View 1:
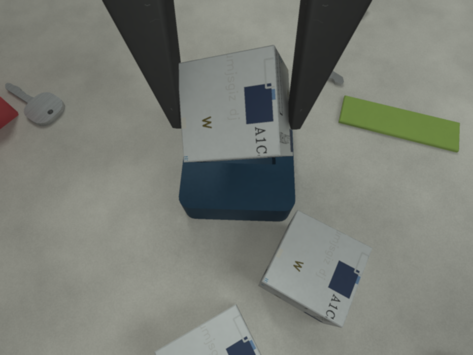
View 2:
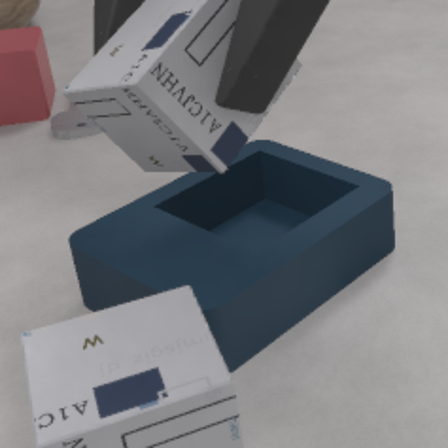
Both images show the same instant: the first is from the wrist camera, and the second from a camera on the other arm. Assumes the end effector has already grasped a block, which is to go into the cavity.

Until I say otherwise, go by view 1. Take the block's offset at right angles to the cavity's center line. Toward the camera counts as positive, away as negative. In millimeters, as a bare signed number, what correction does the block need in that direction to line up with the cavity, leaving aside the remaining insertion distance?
-15
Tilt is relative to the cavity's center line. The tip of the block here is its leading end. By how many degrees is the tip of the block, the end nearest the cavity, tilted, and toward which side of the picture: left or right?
17.6° to the right
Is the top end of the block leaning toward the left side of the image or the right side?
Left side
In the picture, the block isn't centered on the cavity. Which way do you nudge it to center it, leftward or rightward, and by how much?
Leftward, 7 mm
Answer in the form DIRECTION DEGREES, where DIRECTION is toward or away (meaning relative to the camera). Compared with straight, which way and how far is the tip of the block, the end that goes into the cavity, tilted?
away 27.2
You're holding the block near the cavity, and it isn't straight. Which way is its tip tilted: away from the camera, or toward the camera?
away
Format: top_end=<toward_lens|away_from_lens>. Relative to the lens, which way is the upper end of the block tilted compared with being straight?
top_end=toward_lens
